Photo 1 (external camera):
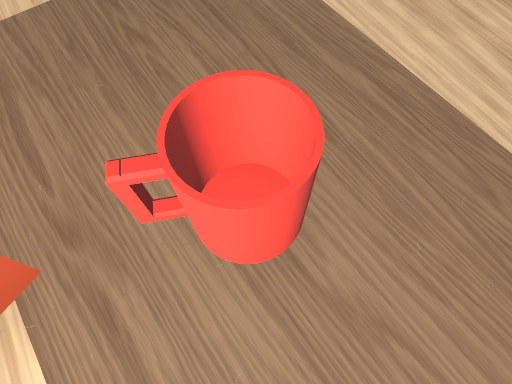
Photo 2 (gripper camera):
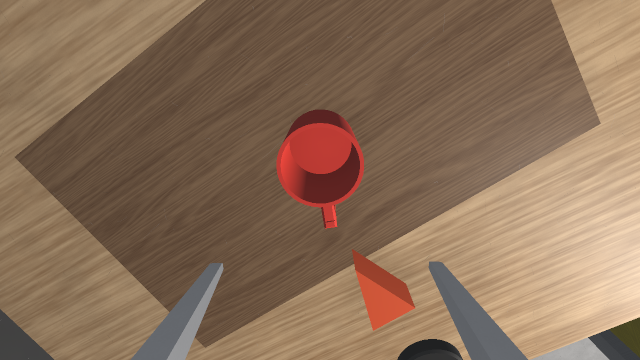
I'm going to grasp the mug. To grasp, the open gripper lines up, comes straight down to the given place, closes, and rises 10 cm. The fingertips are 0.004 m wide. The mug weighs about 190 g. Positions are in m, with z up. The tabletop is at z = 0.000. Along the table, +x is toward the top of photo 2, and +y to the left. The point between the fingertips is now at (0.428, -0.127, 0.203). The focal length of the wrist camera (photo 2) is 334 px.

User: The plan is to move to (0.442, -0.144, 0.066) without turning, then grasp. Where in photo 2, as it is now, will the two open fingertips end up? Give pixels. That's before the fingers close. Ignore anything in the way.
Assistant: (283, 164) and (402, 163)

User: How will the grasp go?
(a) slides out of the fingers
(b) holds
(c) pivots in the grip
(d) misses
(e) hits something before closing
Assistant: e
